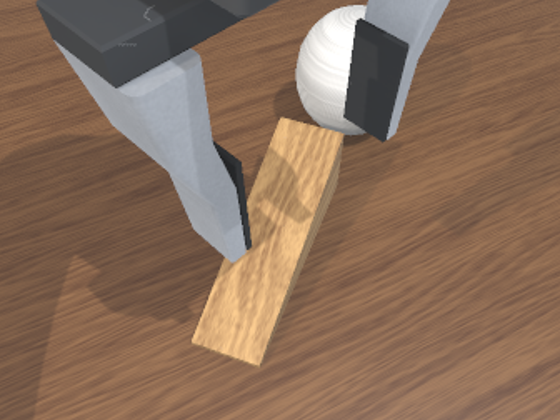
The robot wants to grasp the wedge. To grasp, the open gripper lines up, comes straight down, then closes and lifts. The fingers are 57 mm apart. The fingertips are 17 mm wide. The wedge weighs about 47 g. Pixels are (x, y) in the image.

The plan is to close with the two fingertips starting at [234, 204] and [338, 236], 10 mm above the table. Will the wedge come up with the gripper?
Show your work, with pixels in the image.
Way in: clear.
The fingers overlap it by 17 mm from their tips.
Width at the pads: 33 mm
Once gripped, the pads press on it head-on.
Weight: about 47 g
Center of mass: [283, 217], 1 mm horizontally from the middle of where it's gripped
The pads can hold that.
Answer: Yes.
